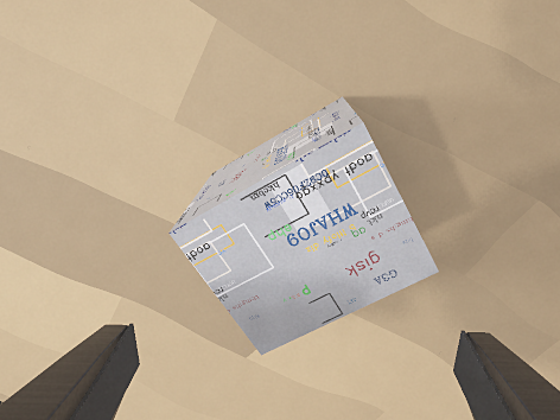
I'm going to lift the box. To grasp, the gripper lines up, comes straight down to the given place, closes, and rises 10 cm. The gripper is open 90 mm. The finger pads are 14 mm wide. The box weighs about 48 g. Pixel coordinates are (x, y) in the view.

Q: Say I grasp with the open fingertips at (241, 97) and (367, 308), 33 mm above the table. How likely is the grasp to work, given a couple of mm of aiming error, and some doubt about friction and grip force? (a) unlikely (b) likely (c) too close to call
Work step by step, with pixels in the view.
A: Way in: clear.
The fingers overlap it by 30 mm from their tips.
Width at the pads: 48 mm
Once gripped, the pads press on it head-on.
Weight: about 48 g
Center of mass: (305, 213), 2 mm horizontally from the middle of where it's gripped
The pads can hold that.
Answer: b
